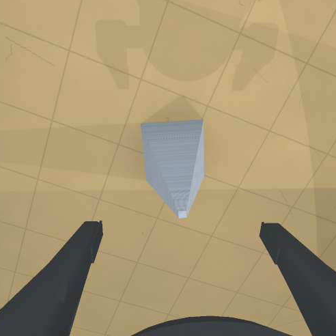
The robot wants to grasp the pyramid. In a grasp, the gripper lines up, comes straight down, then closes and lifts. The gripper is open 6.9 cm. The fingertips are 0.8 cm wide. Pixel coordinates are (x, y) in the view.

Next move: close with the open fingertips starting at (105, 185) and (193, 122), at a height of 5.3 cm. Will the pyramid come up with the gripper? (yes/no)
no
